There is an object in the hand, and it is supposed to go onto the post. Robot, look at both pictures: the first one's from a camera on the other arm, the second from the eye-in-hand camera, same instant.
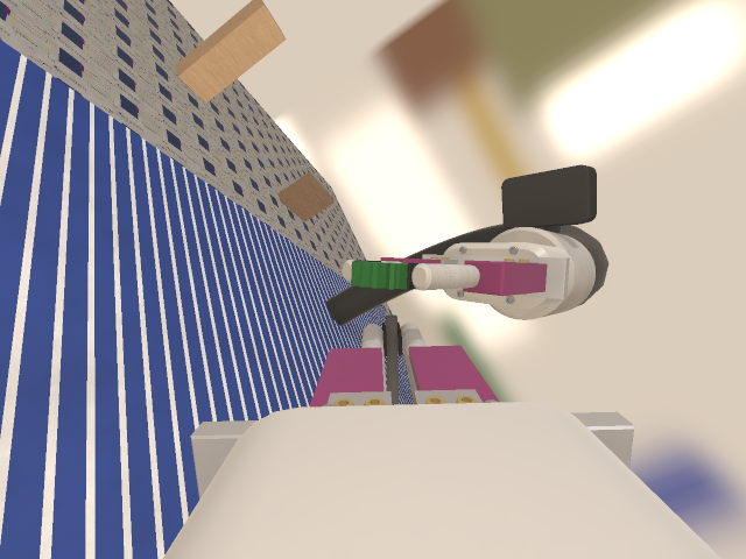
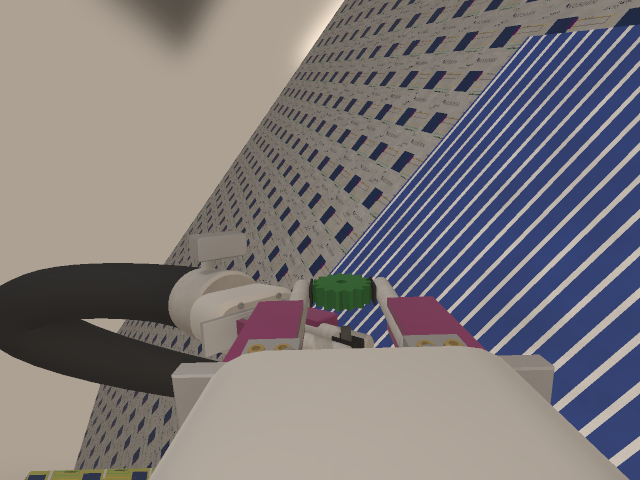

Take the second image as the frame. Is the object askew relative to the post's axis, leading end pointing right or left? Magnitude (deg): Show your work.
Leading end at (342, 299)
10 mm back along its center line: (341, 282)
If it were straight, that would be at (340, 281)
The difference has a component of 0.7 px right
At about 1.78 px/mm, that's 0.7 / 1.78 = 0.4 mm
Its tail end leans asin(0.4 / 10) = 2° that way, so its leading end points left
So: 2° left
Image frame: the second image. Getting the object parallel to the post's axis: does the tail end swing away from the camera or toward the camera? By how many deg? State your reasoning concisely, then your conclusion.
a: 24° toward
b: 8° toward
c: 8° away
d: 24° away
If it were straight, the object would be seen about 76° from end-on
It's seen about 68° from end-on
Its tail end leans 76 - 68 = 8° toward the camera, so its leading end points away from the camera
So: c
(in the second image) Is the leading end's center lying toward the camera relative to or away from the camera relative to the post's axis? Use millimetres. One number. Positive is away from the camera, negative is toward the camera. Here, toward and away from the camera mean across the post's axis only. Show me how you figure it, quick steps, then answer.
The second image: leading end at (342, 299), post at (345, 327)
The first image: leading end at (387, 285), post at (391, 316)
Let g be the gap along the axis, d the offset away from the second image's camera, and s the offset to the right in the second image
s ≈ -0.8 mm
In the second image it looks 15.2 mm out along the axis: 0.94 g + 0.34 d = 15.2
In the first image it looks -1.4 mm across the axis (right is positive): -0.72 d - 0.69 s = -1.4
Solving: g = 15.2 mm, d = 2.7 mm
So: 2.7
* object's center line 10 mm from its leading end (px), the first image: (388, 263)
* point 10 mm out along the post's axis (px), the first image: (390, 295)
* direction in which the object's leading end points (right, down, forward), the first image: [-0.04, 1.00, 0.06]
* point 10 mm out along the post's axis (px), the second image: (344, 309)
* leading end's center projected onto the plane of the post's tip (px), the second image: (344, 325)
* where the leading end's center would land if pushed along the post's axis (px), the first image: (388, 318)
